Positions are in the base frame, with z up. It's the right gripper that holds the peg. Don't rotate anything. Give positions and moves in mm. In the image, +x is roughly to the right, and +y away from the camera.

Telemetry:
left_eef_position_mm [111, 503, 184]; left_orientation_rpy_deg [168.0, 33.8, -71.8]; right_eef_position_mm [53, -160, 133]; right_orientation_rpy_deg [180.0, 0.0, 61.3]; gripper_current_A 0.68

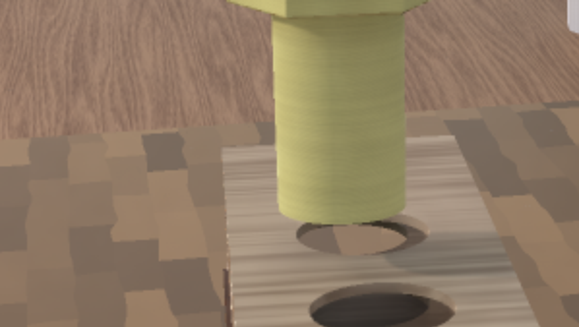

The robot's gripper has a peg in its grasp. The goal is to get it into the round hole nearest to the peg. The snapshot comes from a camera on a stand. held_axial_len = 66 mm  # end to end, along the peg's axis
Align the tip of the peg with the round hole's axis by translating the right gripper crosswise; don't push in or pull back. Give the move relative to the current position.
[4, 12, 0]
